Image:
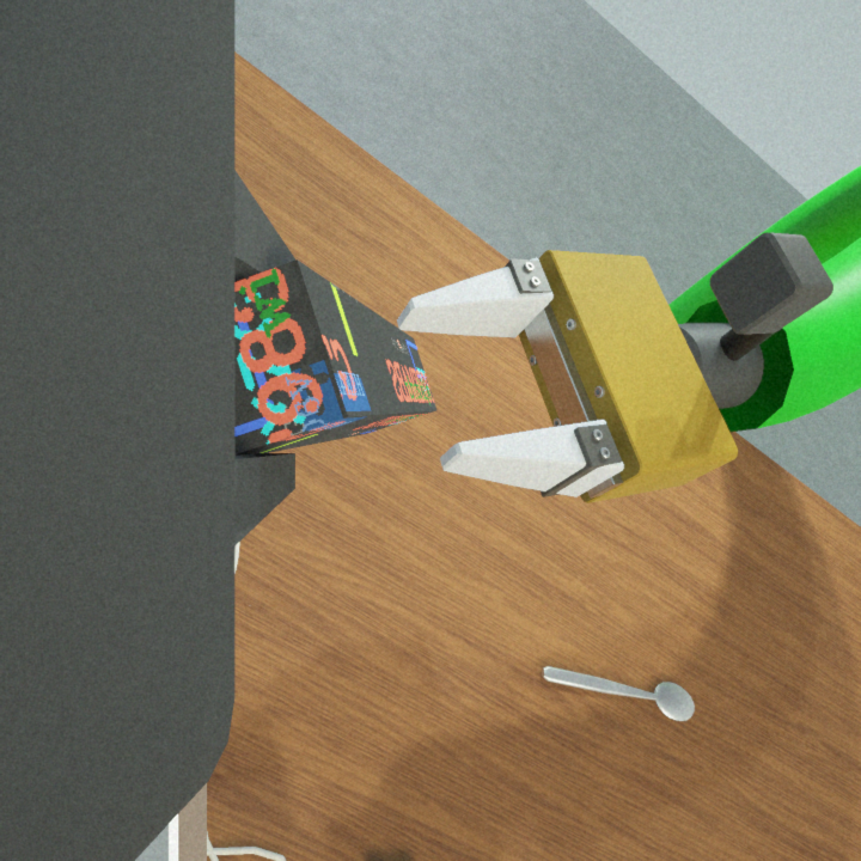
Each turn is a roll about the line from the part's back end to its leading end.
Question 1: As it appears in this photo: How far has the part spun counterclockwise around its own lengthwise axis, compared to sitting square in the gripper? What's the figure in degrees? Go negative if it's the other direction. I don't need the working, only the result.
18
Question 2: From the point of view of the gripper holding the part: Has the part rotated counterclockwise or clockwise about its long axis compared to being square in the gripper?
Counterclockwise
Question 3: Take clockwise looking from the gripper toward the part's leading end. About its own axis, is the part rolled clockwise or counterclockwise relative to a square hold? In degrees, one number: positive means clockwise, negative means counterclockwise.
-18
